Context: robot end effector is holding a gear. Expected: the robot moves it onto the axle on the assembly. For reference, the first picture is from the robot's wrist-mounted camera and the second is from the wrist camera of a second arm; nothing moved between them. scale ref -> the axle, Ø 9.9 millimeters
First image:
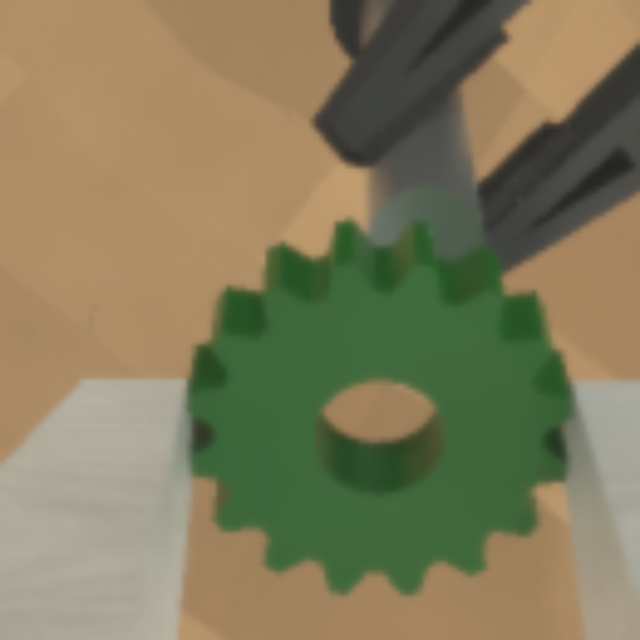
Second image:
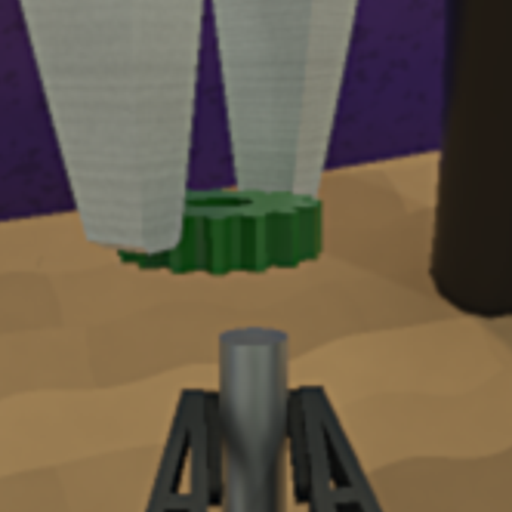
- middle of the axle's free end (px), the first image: (426, 240)
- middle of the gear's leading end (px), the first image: (378, 388)
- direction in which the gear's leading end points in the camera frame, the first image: [0.00, -0.45, 0.89]
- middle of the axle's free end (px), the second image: (253, 336)
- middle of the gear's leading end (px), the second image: (219, 254)
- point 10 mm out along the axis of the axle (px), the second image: (252, 268)
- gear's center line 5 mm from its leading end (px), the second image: (219, 221)
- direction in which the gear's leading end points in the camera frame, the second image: [0.02, 1.00, -0.02]
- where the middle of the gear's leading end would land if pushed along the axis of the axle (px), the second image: (220, 322)
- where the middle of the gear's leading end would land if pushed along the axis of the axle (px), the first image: (376, 327)
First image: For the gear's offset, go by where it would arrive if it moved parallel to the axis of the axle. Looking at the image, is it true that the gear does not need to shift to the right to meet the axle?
No
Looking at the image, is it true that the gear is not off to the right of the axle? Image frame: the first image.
Yes
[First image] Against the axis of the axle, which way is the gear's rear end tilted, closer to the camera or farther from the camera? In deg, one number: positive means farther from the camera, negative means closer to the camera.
0
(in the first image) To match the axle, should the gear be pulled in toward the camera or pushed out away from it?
Pulled in
